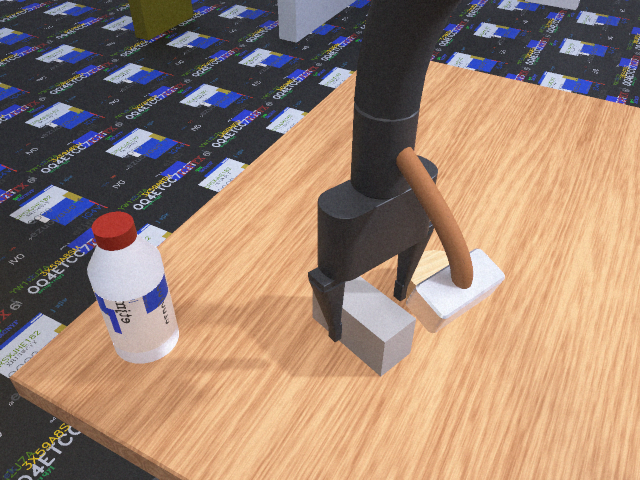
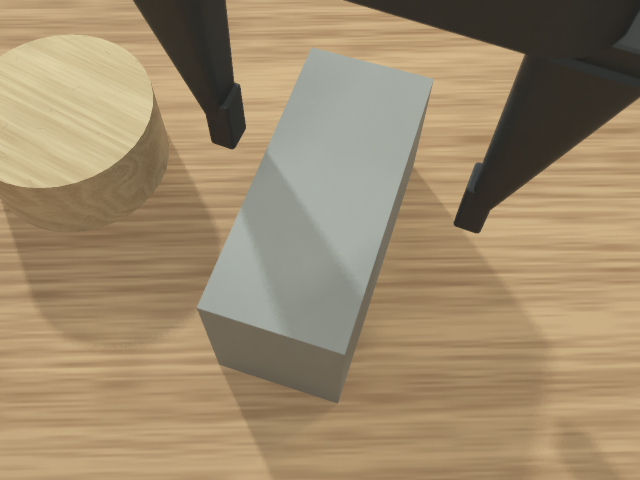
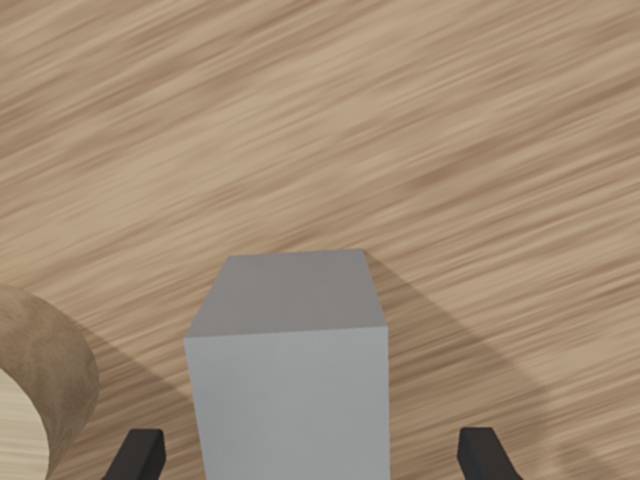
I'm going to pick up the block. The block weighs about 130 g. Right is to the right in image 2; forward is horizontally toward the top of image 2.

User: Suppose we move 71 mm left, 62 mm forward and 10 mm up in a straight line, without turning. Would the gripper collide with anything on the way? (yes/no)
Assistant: yes
